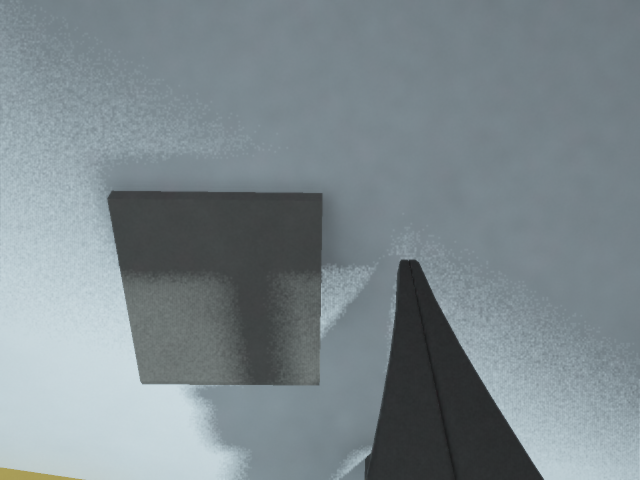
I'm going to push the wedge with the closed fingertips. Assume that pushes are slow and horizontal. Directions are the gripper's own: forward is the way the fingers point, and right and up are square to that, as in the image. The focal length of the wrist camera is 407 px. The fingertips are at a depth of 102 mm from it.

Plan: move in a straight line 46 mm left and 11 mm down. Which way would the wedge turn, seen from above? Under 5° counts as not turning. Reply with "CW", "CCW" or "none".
CCW

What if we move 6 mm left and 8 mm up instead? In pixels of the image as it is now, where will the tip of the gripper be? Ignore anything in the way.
[387, 243]
